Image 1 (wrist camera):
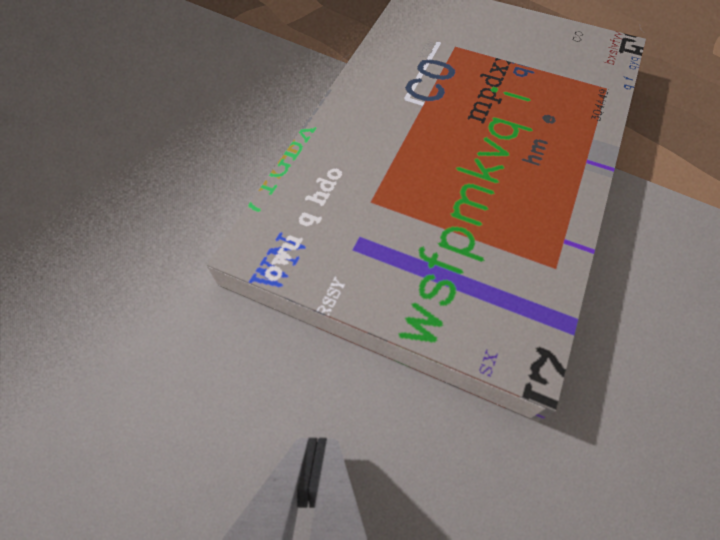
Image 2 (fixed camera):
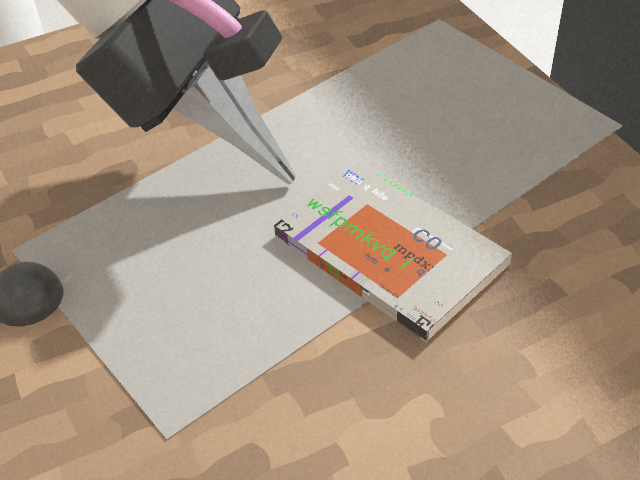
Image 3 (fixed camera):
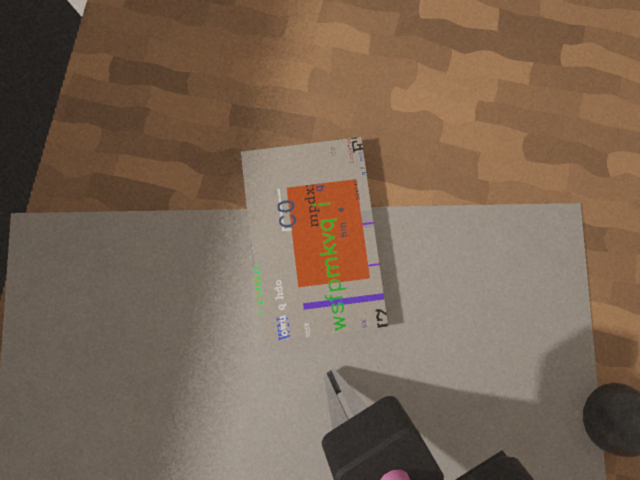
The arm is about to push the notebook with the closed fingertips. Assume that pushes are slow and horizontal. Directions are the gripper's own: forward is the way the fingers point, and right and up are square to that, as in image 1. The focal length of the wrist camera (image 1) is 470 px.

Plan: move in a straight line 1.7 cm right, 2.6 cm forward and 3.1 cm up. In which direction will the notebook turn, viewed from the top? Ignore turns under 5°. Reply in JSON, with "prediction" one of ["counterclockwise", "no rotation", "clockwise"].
{"prediction": "no rotation"}
